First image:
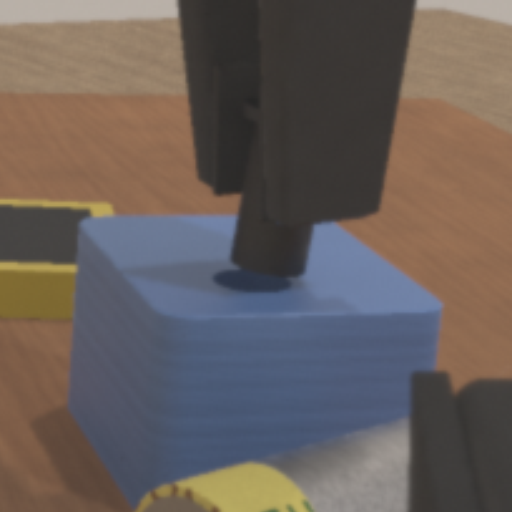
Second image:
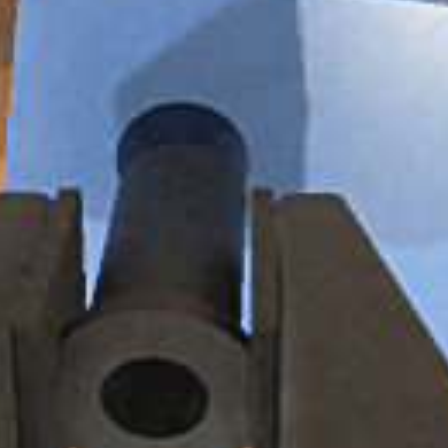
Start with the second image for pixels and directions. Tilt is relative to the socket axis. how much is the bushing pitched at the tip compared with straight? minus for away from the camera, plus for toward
+6°
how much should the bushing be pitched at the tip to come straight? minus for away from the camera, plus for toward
-6°
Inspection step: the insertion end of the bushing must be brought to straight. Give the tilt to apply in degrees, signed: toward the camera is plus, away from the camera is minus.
-6°
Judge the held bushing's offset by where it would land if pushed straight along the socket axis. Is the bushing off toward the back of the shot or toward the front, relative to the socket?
Toward the back
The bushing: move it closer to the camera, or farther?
Closer
